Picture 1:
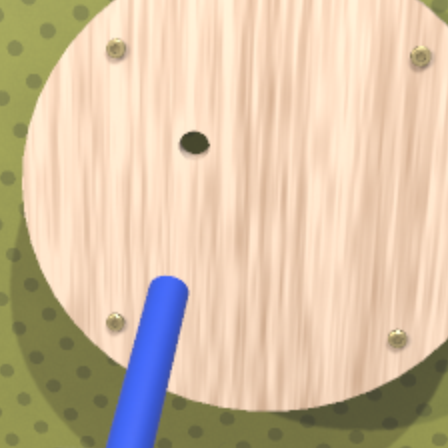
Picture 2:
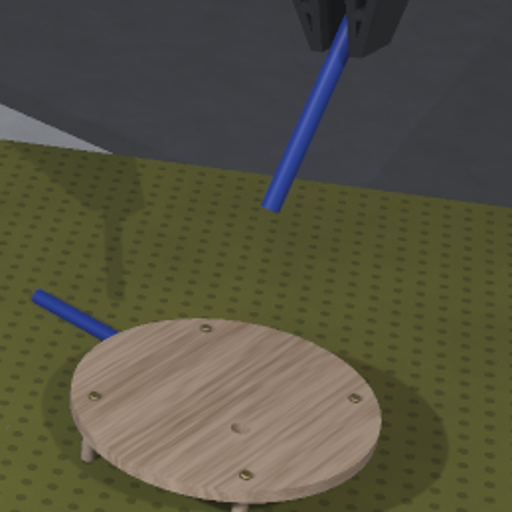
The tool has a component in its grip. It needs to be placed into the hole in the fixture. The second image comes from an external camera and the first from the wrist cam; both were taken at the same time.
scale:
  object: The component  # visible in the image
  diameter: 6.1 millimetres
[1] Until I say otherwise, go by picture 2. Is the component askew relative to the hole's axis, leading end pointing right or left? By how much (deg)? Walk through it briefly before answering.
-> Leading end at (270, 208)
50 mm back along its center line: (340, 51)
If it were straight, that would be at (296, 52)
The difference has a component of 43.8 px right
At about 3.53 px/mm, that's 43.8 / 3.53 = 12.4 mm
Its back end leans asin(12.4 / 50) = 14° that way, so its leading end points left
Answer: 14° left
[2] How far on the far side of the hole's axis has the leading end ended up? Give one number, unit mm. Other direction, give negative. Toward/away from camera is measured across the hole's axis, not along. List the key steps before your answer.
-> Picture 2: leading end at (270, 208), hole at (240, 428)
Picture 1: leading end at (168, 290), hole at (194, 146)
Let g be the gap along the axis, d the offset away from picture 2's camera, and s the offset to the right in picture 2
s ≈ -2.1 mm
In picture 2 it looks 67.6 mm out along the axis: 0.83 g + 0.56 d = 67.6
In picture 1 it looks 1.0 mm across the axis (right is positive): 0.66 d - 0.75 s = 1.0
Solving: g = 82.0 mm, d = -0.9 mm
Answer: -0.9
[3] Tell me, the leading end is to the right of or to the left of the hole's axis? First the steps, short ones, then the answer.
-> Leading end at (270, 208), hole at (240, 428)
Gap along the axis ≈ 82.2 mm
Pushed straight in, it lands at (233, 429)
Its miss has a component of 6.5 px left
Scale that way ≈ 3.06 px/mm
Offset = 6.5 / 3.06 = 2.1 mm
Answer: left
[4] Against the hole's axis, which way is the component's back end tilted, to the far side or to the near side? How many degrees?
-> 15° to the far side
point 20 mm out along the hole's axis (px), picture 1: (187, 174)
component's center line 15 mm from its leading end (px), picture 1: (150, 362)
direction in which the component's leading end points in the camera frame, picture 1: [0.23, -0.61, 0.76]
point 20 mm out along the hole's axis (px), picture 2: (249, 378)
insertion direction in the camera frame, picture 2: [-0.01, 0.80, 0.60]
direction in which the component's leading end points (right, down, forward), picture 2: [-0.31, 0.85, 0.41]
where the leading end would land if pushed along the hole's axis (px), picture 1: (200, 137)
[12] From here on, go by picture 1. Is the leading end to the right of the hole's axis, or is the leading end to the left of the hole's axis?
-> right
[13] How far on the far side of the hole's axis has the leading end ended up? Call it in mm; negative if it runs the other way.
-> -2.1
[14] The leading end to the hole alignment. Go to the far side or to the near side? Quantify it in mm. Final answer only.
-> 2.1 mm to the far side
